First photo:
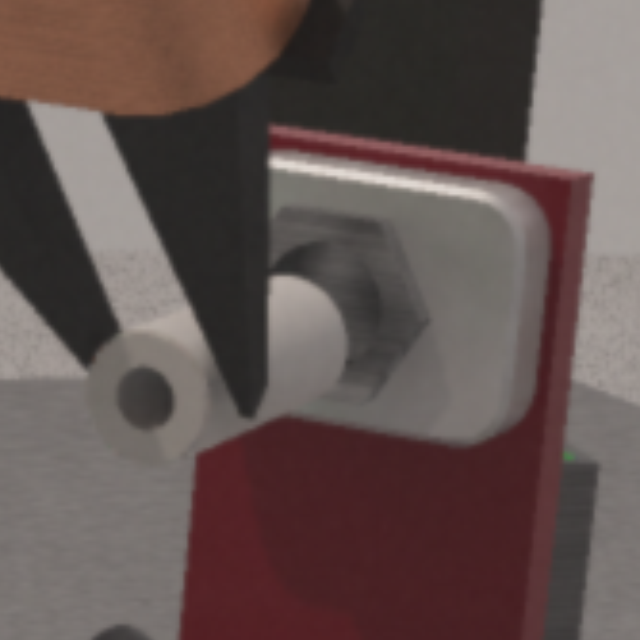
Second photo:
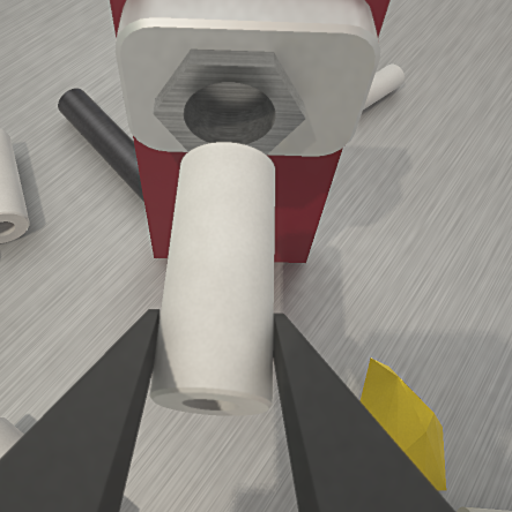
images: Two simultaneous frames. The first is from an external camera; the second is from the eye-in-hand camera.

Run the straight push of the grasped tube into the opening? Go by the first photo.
No. Swing the grasped tube's tail end 2 degrees up in the image and 3 degrees towards the camera, pivoting on its tip. Shift the grasped tube 5 mm up in the image and 2 mm towards the camera. Then push it straight in.

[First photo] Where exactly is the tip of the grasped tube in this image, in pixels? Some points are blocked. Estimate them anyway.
(287, 340)

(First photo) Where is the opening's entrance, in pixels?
(321, 305)

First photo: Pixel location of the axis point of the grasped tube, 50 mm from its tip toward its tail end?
(167, 389)

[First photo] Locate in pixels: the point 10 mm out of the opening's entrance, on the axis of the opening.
(301, 311)

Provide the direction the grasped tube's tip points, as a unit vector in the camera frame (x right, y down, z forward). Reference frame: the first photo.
[0.43, -0.14, 0.89]

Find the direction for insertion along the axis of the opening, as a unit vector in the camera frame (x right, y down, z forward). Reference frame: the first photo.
[0.39, -0.09, 0.92]

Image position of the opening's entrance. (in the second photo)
(229, 116)

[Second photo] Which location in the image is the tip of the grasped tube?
(227, 170)

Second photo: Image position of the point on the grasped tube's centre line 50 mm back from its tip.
(213, 363)

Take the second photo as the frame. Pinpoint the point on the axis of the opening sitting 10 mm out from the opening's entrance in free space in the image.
(228, 143)

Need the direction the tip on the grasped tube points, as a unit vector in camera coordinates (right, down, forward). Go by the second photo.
[0.07, -0.83, 0.56]

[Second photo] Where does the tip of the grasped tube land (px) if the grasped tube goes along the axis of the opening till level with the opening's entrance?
(228, 128)

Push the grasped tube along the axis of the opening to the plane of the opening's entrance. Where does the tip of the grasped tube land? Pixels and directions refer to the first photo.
(318, 330)
